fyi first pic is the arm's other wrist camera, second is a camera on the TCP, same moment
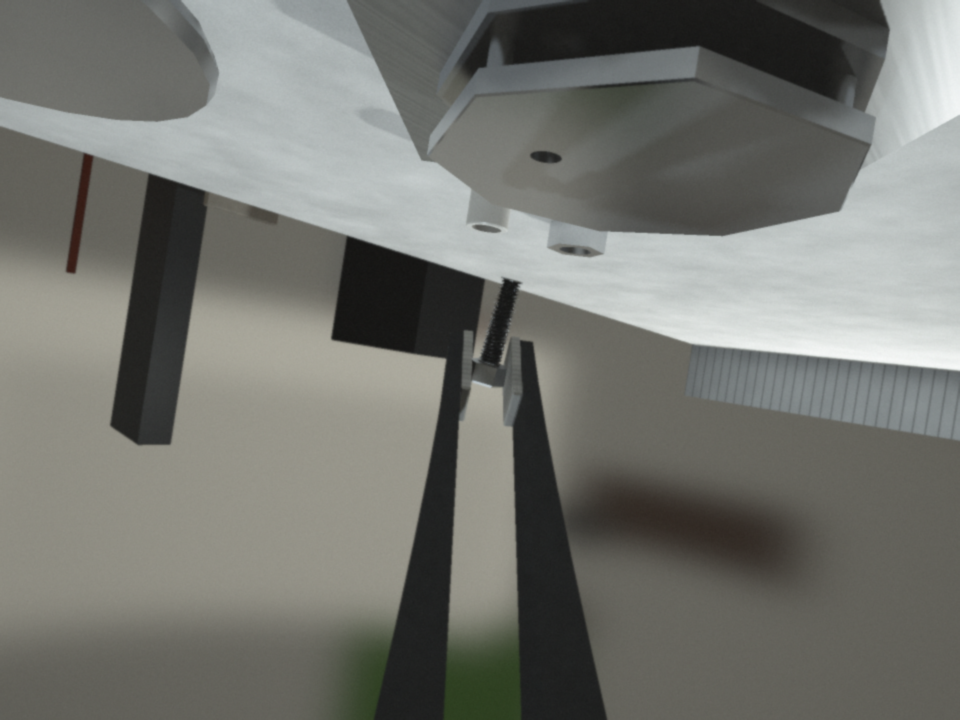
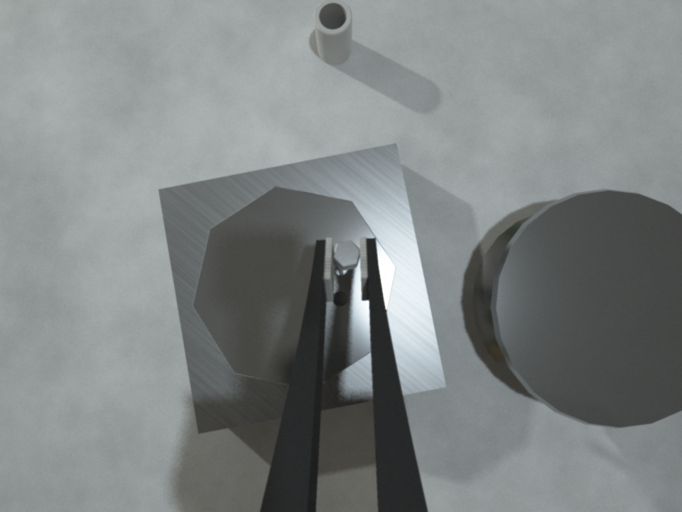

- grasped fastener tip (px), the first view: [512, 279]
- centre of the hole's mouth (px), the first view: [545, 157]
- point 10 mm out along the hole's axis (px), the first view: [539, 201]
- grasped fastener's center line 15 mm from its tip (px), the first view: [496, 336]
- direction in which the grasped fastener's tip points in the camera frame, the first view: [0.26, -0.95, -0.15]
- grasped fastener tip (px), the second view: [341, 268]
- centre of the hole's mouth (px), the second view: [340, 298]
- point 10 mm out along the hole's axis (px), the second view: [339, 299]
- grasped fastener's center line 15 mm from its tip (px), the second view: [344, 261]
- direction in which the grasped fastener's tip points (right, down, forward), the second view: [-0.07, 0.22, 0.97]
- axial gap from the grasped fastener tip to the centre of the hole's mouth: 26.5 mm
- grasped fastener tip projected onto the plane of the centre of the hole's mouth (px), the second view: [342, 270]
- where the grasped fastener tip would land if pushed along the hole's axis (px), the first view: [528, 174]
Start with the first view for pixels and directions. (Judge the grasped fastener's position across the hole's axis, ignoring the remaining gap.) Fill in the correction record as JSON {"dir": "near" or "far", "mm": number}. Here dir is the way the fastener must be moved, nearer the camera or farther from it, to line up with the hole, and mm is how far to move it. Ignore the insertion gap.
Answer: {"dir": "near", "mm": 13.3}
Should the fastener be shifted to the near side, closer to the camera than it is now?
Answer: Yes
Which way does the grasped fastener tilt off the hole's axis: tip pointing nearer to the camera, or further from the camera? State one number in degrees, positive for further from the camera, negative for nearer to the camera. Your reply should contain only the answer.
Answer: -8
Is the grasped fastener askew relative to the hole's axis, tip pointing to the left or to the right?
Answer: right
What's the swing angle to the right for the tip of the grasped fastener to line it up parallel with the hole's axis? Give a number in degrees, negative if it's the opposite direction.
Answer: -7
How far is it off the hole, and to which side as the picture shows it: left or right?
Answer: 3.4 mm to the left
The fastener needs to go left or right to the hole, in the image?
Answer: Right
